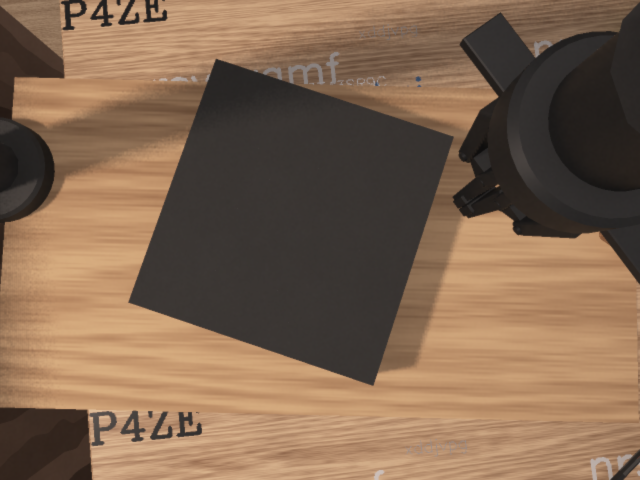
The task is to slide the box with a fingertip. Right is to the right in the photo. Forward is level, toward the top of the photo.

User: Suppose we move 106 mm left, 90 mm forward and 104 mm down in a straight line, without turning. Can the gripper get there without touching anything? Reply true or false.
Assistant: true
